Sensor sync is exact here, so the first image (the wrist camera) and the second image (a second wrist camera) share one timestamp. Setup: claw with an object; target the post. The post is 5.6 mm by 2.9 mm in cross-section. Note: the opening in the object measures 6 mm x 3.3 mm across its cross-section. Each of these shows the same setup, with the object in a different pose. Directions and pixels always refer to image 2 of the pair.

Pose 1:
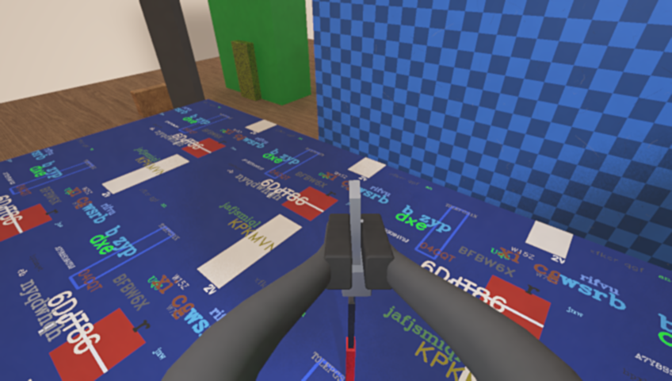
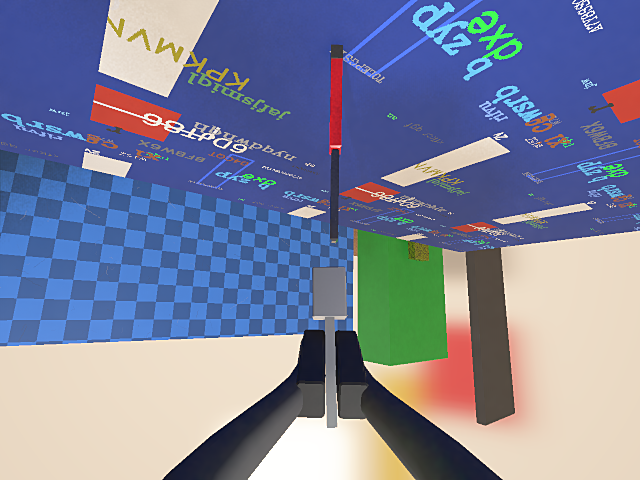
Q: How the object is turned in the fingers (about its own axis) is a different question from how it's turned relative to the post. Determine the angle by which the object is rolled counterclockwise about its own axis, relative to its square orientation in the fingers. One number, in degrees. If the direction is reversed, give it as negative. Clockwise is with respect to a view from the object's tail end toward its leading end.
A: 0

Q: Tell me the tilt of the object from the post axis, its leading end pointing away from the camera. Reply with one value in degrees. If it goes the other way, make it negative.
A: 7

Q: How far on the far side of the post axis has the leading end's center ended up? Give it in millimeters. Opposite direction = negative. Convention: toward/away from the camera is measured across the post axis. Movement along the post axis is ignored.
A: 0

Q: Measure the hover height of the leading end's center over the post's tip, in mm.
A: 11

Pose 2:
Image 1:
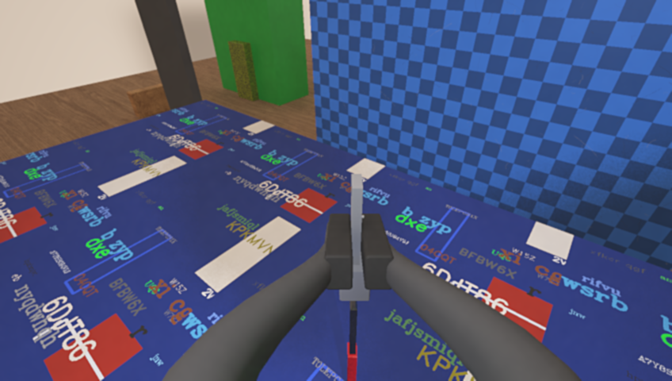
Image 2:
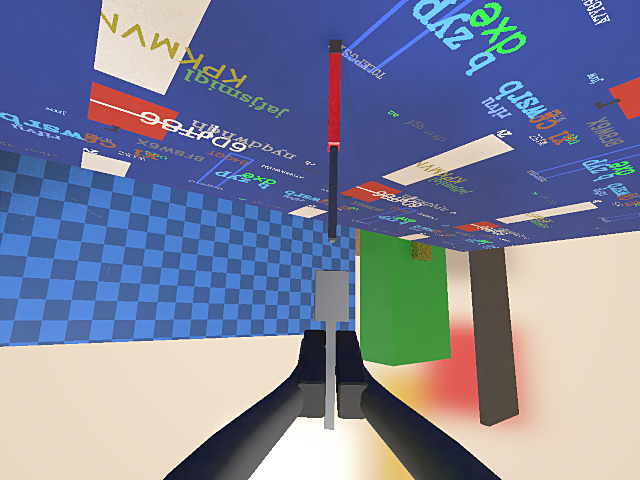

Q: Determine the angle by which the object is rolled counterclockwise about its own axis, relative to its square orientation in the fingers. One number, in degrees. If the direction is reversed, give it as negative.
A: 0

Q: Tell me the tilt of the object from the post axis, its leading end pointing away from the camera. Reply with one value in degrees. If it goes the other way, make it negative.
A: 0

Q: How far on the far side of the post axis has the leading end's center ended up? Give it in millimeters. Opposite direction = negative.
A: 0

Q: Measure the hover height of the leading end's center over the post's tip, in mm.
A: 11

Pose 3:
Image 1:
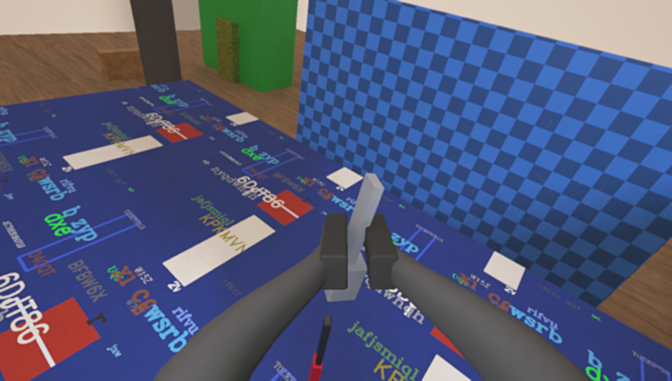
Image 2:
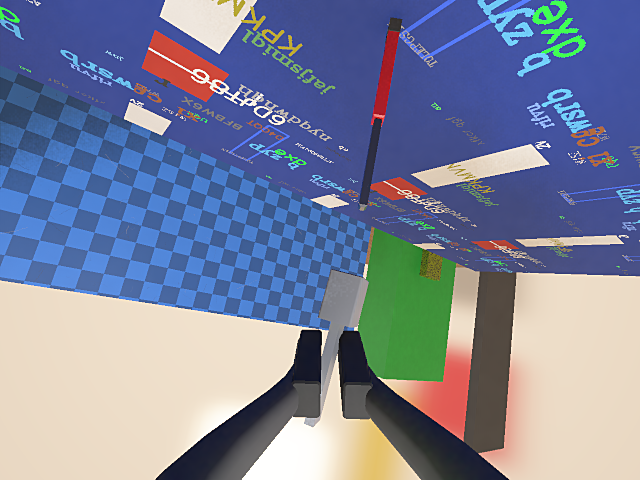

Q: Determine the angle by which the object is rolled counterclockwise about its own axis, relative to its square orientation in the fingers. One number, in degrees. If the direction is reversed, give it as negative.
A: 16

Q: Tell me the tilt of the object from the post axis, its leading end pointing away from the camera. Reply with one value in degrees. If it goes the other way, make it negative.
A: -2

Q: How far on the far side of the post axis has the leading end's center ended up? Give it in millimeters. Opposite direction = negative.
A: -1

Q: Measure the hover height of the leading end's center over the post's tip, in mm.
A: 24

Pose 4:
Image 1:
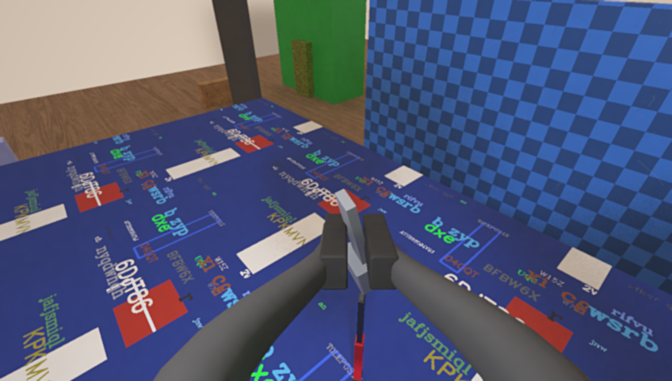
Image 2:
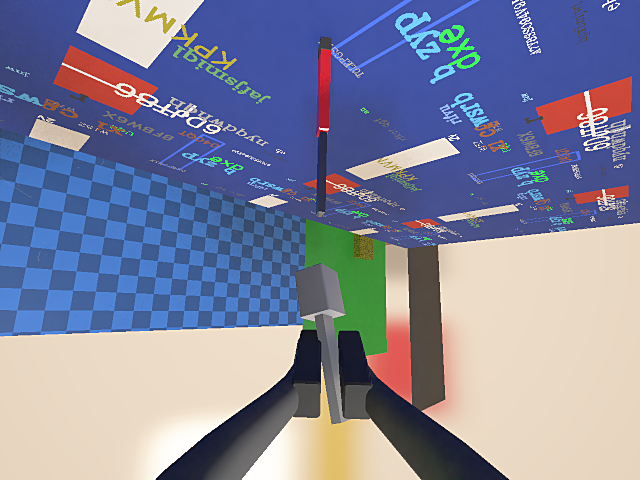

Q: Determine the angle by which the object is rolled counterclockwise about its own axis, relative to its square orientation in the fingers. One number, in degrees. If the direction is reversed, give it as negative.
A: 26

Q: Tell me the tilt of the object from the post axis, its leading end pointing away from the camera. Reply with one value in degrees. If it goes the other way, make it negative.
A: 14

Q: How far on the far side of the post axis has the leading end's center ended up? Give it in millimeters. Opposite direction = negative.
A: -7

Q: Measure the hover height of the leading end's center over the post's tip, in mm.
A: 23

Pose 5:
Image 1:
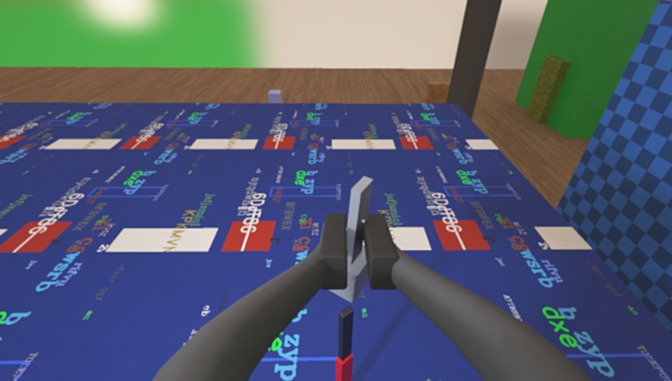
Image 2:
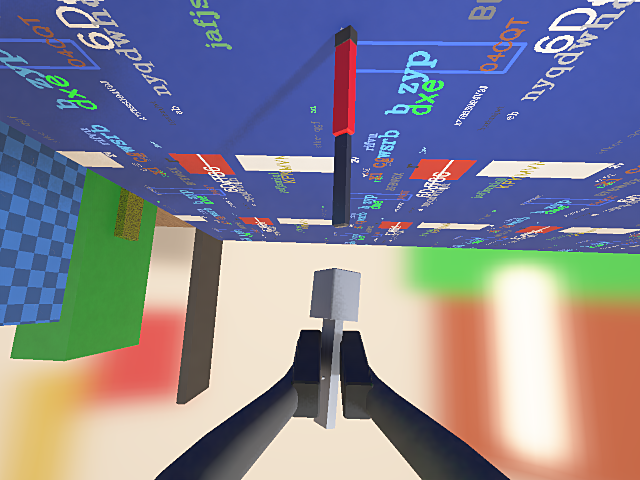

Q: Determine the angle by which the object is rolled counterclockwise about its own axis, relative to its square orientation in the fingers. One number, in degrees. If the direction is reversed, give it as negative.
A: -31

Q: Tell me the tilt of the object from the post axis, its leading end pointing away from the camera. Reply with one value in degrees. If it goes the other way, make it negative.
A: 4

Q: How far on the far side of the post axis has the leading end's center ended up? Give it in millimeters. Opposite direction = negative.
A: 1

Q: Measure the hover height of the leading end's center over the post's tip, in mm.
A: 16

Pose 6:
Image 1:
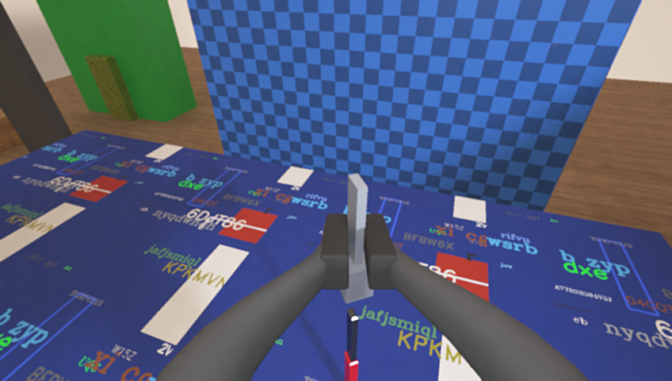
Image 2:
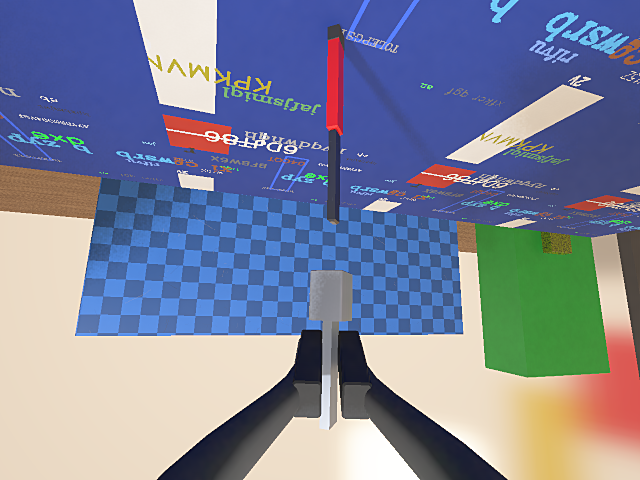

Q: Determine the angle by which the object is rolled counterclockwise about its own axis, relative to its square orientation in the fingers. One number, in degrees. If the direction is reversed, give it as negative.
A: 20

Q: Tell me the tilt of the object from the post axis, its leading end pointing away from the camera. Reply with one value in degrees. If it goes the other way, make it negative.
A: 0

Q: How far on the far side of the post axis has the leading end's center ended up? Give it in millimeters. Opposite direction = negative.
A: 0

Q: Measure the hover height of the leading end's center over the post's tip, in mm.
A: 17
